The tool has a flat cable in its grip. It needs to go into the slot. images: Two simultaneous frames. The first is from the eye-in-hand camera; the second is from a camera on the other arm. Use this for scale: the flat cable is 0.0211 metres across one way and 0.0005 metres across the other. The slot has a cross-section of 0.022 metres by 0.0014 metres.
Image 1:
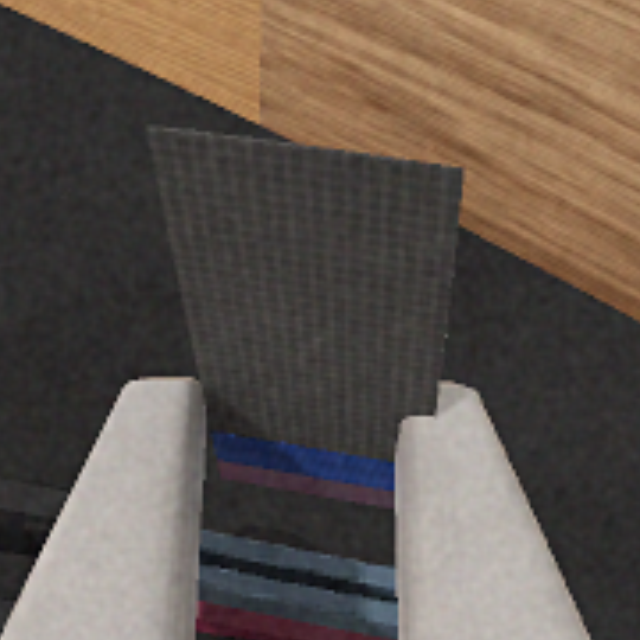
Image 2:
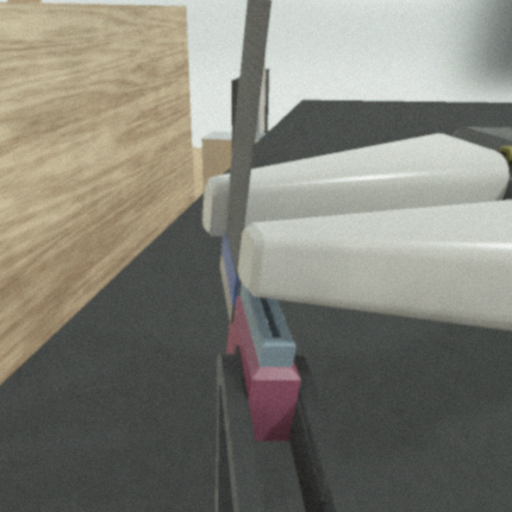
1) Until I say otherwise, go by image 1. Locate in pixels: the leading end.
(321, 493)

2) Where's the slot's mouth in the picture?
(297, 575)

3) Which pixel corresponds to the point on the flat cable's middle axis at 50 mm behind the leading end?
(302, 160)

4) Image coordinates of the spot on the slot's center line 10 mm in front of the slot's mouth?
(297, 537)

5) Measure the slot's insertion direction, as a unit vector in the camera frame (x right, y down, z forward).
[-0.05, 0.48, 0.88]

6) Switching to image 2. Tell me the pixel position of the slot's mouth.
(266, 306)

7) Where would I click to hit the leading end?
(226, 292)

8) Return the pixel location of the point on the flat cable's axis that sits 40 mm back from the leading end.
(249, 79)

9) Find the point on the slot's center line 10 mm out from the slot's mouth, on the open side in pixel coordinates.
(272, 261)

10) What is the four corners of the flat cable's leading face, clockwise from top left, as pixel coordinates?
(220, 267), (222, 267), (232, 322), (230, 322)

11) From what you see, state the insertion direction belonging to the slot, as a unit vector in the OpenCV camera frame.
[-0.07, 0.88, 0.47]

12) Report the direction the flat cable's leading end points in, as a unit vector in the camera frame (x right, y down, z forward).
[-0.07, 0.85, 0.51]

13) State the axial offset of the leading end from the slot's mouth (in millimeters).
2 mm

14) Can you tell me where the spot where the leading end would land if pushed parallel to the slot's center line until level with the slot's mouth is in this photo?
(224, 303)

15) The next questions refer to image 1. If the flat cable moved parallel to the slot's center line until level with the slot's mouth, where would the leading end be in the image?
(321, 503)

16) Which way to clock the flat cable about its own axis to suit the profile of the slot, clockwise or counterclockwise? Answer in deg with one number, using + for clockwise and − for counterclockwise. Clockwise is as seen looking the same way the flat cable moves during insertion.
0

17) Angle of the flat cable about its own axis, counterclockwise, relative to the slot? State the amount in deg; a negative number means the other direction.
0

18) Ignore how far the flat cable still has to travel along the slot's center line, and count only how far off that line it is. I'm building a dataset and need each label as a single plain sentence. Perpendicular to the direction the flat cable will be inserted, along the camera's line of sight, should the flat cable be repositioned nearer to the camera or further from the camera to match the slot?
It should be repositioned nearer to the camera.

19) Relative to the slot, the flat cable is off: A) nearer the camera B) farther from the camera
B

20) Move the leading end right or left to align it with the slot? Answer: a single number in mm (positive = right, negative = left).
-2

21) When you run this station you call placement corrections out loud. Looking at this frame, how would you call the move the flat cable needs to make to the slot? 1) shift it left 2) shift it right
1

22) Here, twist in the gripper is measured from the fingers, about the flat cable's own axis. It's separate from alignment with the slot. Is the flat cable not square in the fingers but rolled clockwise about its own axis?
yes

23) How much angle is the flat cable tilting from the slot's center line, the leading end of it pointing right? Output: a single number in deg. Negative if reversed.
3

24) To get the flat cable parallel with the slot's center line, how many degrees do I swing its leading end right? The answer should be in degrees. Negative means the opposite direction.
-3

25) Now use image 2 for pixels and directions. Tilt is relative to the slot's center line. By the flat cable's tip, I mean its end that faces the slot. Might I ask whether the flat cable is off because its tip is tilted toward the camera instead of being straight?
No
